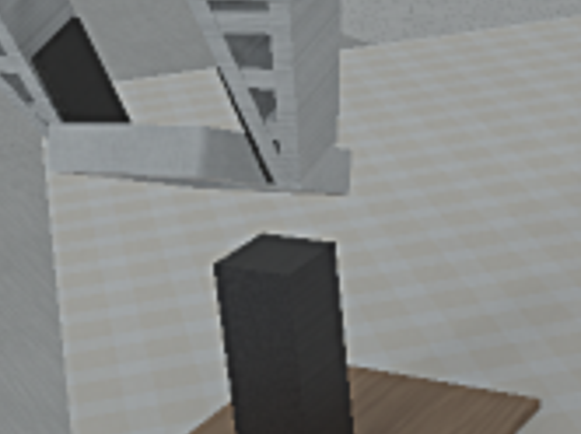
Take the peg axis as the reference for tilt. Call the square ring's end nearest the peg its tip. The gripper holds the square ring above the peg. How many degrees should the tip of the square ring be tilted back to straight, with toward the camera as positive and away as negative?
-20.7°
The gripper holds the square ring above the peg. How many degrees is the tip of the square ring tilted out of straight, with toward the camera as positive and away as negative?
+20.7°
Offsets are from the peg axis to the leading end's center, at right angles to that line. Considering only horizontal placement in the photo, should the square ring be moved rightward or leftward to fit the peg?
It should be moved rightward.
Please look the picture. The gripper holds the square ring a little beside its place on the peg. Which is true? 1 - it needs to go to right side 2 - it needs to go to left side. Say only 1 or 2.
1
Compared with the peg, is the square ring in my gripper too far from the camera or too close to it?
It's too close to the camera.
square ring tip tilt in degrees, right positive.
-11.6
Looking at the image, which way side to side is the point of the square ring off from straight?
Left
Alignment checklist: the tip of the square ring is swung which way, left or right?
left
